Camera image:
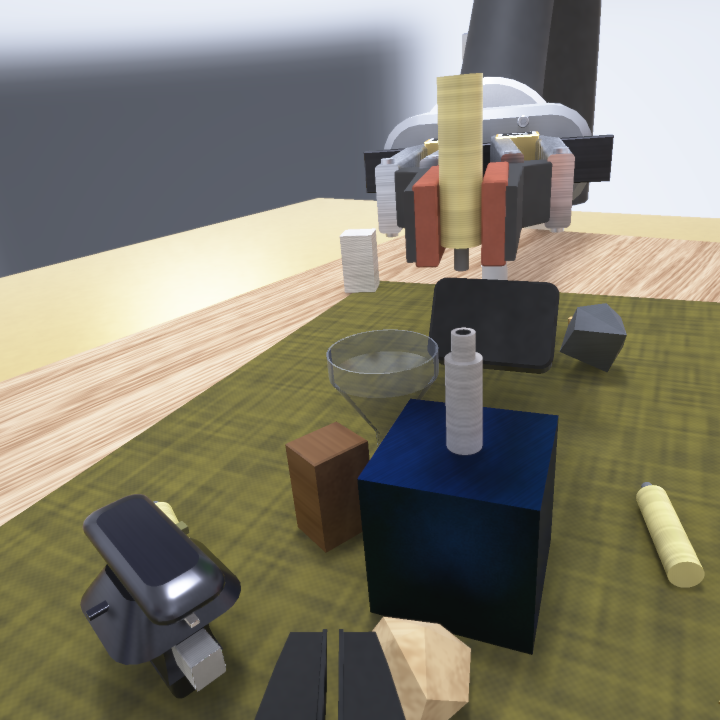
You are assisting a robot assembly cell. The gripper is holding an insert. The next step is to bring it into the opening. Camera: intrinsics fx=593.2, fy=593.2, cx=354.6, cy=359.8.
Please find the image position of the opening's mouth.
(463, 332)
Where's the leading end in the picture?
(461, 269)
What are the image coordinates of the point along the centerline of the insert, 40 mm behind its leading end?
(459, 112)
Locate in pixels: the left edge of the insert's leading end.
(454, 269)
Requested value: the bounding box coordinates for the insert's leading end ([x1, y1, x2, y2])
[454, 267, 469, 271]
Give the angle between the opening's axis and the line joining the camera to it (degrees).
68°
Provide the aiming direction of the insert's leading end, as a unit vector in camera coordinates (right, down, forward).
[0.08, 0.91, 0.40]
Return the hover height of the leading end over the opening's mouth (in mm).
19.3 mm
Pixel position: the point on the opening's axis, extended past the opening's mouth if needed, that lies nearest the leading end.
(462, 267)
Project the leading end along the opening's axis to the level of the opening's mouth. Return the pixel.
(462, 334)
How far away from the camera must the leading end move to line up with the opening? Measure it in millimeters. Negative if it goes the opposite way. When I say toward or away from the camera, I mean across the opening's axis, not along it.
1.9
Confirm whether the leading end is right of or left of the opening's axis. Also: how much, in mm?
left, 0.3 mm
